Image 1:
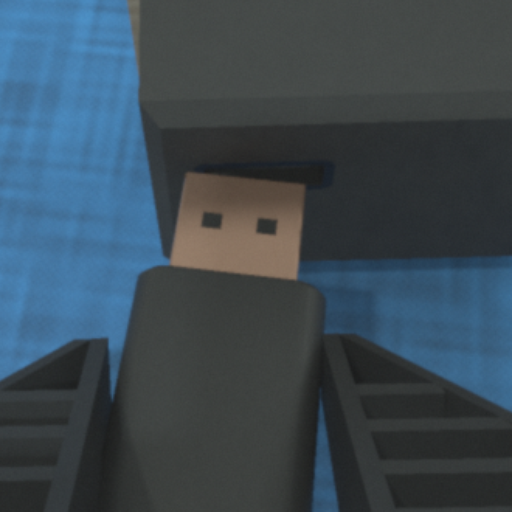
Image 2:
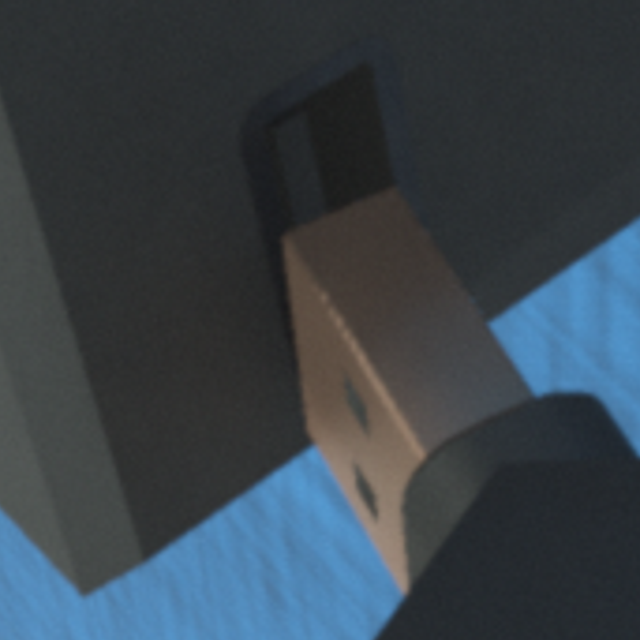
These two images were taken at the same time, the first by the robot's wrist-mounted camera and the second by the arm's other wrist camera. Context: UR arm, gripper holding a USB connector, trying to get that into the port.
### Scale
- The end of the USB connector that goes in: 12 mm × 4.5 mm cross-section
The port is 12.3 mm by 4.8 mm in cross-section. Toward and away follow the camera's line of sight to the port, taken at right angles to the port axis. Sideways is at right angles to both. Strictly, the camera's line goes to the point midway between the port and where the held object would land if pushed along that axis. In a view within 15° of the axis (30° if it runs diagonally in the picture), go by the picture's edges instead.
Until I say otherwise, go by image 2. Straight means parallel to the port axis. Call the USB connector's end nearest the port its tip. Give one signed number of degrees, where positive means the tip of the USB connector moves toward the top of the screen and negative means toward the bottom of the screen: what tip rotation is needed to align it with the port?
-14.4
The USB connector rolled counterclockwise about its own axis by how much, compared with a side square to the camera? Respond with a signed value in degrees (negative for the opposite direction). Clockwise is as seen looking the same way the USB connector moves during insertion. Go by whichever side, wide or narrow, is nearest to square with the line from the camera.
-15.2
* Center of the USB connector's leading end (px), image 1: (245, 190)
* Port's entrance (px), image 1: (264, 176)
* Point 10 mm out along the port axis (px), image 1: (268, 268)
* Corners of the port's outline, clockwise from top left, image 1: (204, 167), (325, 164), (322, 184), (205, 188)
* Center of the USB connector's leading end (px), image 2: (349, 309)
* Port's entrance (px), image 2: (342, 213)
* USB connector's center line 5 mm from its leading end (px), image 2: (410, 408)
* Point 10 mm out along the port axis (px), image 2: (513, 351)
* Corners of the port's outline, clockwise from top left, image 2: (261, 123), (369, 57), (416, 295), (317, 362)
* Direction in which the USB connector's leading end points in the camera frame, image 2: [-0.52, -0.59, 0.62]
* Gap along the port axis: 2.3 mm
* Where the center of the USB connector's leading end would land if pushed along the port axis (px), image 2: (312, 278)
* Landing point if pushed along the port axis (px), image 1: (244, 169)
